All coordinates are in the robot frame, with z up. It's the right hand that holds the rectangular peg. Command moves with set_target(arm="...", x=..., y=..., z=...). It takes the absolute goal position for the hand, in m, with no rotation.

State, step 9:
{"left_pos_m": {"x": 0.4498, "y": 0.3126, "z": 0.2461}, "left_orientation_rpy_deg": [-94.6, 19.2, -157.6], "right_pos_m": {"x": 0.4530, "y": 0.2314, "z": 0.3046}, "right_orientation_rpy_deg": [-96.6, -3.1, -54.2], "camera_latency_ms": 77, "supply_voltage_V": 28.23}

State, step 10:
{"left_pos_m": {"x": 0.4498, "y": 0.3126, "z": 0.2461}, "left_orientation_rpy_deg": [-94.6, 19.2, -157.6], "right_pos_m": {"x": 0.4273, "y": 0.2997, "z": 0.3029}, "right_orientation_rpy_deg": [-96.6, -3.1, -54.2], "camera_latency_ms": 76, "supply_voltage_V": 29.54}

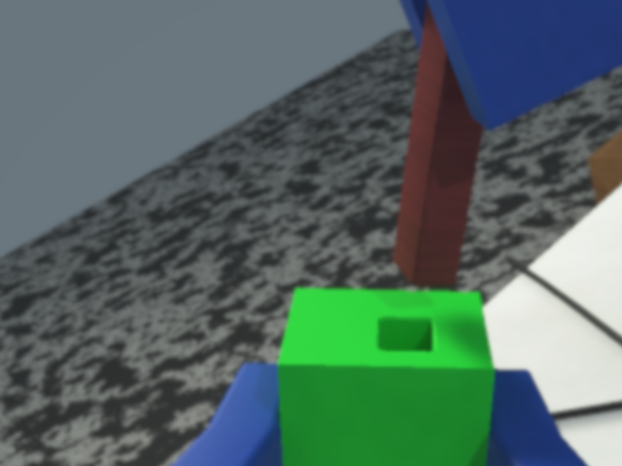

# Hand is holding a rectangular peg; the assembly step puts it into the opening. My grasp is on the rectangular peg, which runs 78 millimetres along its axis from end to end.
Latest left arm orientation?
[-94.6, 19.2, -157.6]
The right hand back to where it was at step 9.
set_target(arm="right", x=0.4530, y=0.2314, z=0.3046)
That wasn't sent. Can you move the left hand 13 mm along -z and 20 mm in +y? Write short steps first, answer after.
Now at {"x": 0.4498, "y": 0.3126, "z": 0.2461}
Move by {"x": 0.0000, "y": 0.0200, "z": -0.0130}
x: 0.4498 + 0.0000 = 0.4498
y: 0.3126 + 0.0200 = 0.3326
z: 0.2461 - 0.0130 = 0.2331
Final answer: set_target(arm="left", x=0.4498, y=0.3326, z=0.2331)
